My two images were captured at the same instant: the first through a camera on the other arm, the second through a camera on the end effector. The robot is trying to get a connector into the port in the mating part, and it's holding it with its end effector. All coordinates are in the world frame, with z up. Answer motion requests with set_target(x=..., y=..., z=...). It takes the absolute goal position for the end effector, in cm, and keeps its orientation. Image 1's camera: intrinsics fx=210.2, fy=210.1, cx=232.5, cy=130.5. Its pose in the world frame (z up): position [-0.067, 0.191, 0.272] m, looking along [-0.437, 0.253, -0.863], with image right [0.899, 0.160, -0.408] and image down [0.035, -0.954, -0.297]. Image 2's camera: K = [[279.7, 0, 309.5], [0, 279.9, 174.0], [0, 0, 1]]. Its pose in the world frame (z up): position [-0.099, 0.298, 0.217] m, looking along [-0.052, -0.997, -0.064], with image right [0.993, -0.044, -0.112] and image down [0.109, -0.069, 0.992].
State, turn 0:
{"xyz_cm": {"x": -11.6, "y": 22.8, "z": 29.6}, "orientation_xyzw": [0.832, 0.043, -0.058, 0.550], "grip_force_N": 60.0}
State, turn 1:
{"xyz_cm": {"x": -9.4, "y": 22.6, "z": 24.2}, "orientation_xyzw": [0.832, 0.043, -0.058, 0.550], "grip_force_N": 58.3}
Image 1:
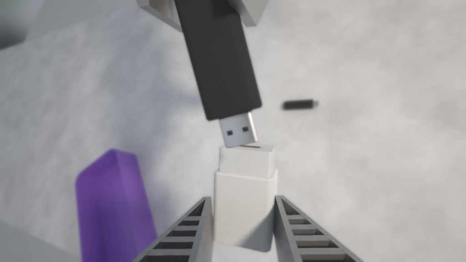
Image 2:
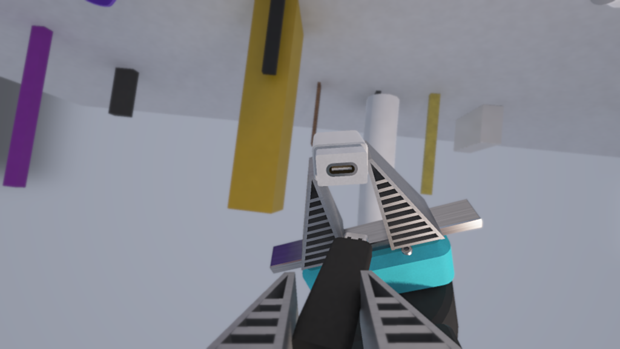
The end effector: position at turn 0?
{"x": -11.6, "y": 22.8, "z": 29.6}
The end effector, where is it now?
{"x": -9.4, "y": 22.6, "z": 24.2}
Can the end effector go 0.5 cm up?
set_target(x=-9.4, y=22.6, z=24.7)
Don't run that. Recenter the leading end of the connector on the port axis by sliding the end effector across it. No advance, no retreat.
set_target(x=-10.1, y=23.5, z=22.2)
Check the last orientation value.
[0.832, 0.043, -0.058, 0.550]
